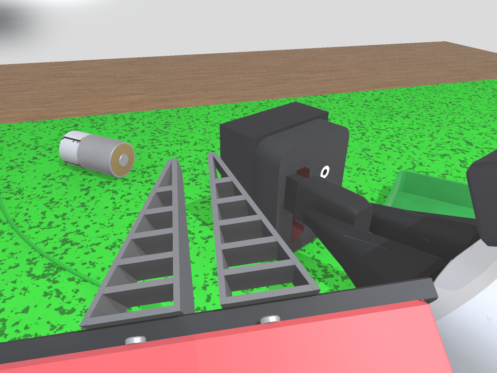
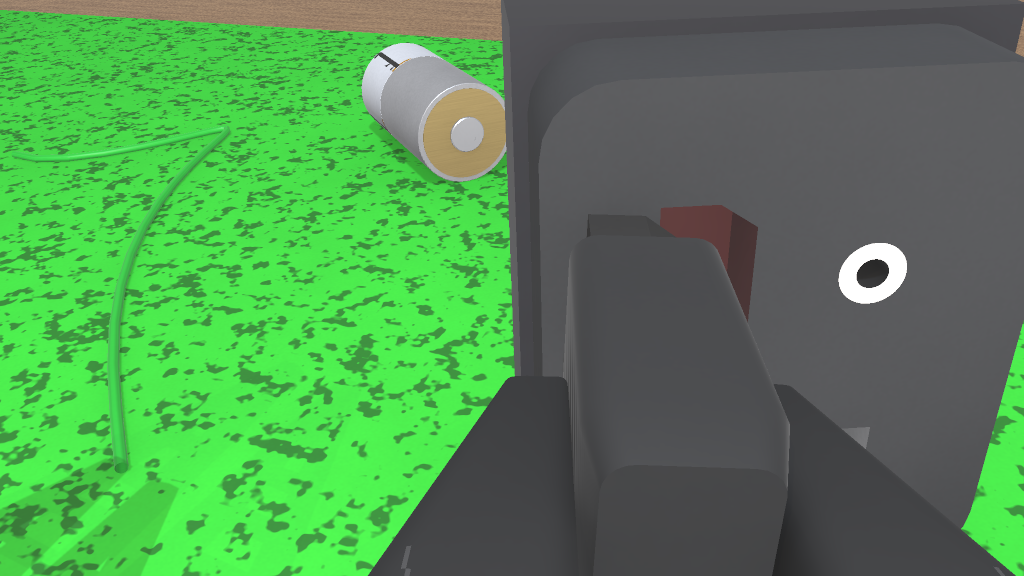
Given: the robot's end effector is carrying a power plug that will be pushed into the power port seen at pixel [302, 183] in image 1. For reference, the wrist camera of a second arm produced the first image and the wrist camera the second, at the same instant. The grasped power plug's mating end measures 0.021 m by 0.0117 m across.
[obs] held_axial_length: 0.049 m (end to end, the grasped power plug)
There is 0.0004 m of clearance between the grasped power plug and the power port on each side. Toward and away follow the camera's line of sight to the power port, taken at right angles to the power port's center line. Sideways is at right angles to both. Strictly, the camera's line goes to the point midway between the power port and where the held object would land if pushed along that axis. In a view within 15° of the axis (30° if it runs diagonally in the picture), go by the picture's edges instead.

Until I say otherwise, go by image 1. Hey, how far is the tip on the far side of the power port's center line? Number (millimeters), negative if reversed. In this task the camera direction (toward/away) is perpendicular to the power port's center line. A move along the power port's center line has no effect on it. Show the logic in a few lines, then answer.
Image 1: tip at (292, 189), power port at (302, 183)
Image 2: tip at (629, 291), power port at (704, 282)
Let g be the gap along the axis, d the offset away from image 1's camera, and s the offset downward in image 1
s ≈ 6.0 mm
In image 1 it looks -3.5 mm out along the axis: 0.84 g + 0.54 d - 0.01 s = -3.5
In image 2 it looks -8.9 mm across the axis (right is positive): 0.46 d - 0.89 s = -8.9
Solving: g = 0.9 mm, d = -7.7 mm
=> -7.7

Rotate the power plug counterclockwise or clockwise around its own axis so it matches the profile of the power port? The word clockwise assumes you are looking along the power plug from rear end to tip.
Counterclockwise

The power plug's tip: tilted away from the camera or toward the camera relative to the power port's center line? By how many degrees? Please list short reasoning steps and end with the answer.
Tip at (292, 189)
30 mm back along its center line: (331, 211)
If it were straight, that would be at (334, 211)
The difference has a component of 2.3 px toward the camera
At about 0.87 px/mm, that's 2.3 / 0.87 = 2.6 mm
Its rear end leans asin(2.6 / 30) = 5° that way, so its tip points away from the camera
=> Away, 5°
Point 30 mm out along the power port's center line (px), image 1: (343, 203)
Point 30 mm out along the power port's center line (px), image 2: (776, 425)
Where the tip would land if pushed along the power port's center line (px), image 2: (627, 287)
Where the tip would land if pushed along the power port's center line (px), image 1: (290, 189)
